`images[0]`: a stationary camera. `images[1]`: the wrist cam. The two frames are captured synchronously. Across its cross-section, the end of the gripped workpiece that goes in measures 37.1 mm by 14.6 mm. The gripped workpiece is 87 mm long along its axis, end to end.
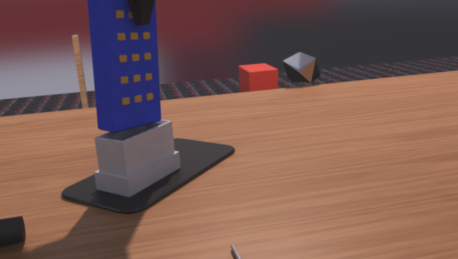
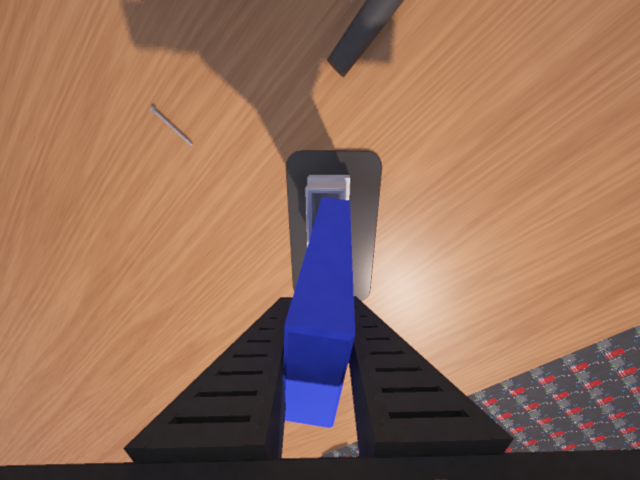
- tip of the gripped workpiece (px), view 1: (130, 125)
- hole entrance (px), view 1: (134, 128)
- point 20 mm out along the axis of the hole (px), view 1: (131, 96)
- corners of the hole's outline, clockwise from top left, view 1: (101, 136), (145, 119), (165, 121), (122, 139)
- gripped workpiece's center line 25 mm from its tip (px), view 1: (128, 84)
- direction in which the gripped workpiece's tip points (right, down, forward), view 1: [0.01, 0.97, 0.23]
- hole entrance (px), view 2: (325, 227)
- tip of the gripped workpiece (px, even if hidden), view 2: (331, 229)
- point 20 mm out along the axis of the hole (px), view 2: (322, 242)
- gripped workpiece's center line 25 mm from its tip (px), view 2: (328, 252)
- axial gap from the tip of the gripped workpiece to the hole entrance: 1.4 mm
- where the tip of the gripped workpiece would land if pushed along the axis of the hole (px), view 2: (331, 229)
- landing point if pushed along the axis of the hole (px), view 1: (131, 127)
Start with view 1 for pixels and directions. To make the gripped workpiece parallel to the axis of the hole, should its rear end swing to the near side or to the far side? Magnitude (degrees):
3.0° to the near side
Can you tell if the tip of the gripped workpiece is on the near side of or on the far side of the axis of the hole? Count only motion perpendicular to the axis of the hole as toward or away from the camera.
far side
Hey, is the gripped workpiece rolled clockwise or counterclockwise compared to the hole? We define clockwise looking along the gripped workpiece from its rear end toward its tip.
clockwise
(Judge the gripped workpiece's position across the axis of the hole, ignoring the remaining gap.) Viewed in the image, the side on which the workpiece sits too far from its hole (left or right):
Left
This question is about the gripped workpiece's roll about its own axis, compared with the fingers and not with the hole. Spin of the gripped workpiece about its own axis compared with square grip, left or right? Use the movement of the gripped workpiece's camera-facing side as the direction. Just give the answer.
left
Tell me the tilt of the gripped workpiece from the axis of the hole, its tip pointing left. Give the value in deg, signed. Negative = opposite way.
2.9
